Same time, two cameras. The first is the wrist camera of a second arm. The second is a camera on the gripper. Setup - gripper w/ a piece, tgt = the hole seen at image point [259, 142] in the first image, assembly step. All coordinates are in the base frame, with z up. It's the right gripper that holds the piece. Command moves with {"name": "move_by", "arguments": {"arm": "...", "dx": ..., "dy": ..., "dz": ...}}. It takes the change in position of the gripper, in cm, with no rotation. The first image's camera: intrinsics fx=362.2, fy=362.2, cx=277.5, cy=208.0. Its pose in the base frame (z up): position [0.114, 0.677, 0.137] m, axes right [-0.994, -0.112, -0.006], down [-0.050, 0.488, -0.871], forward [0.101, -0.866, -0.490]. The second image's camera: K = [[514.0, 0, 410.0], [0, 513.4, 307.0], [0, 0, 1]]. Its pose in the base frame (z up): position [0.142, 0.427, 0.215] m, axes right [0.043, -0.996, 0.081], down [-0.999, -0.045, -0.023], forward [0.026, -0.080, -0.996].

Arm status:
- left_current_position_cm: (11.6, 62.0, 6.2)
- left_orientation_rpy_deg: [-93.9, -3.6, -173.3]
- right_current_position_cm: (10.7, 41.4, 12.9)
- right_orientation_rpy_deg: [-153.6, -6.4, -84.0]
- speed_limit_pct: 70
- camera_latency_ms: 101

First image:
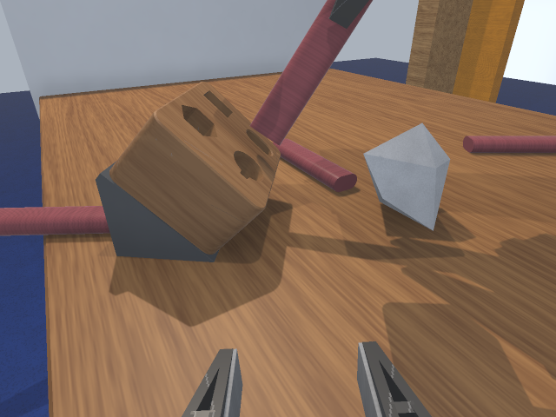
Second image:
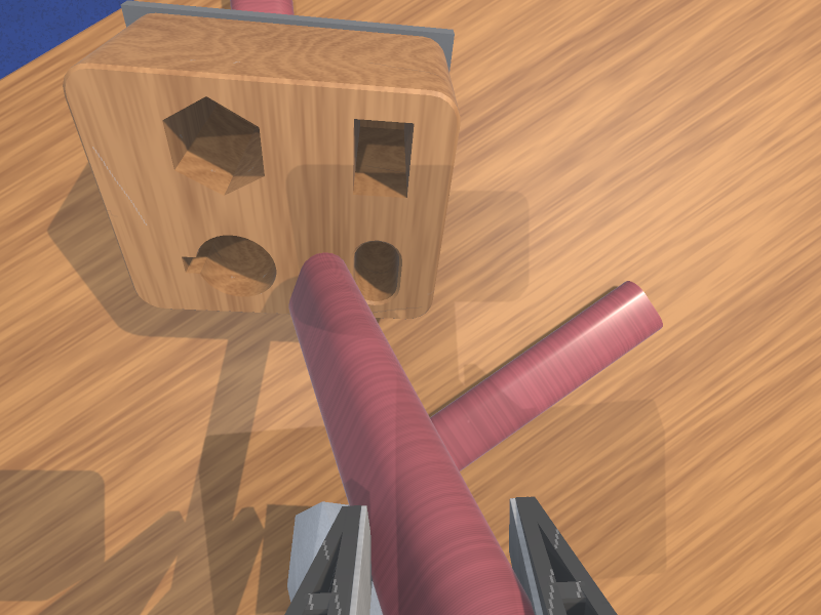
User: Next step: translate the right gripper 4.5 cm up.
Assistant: {"name": "move_by", "arguments": {"arm": "right", "dx": 0.0, "dy": 0.0, "dz": 4.5}}
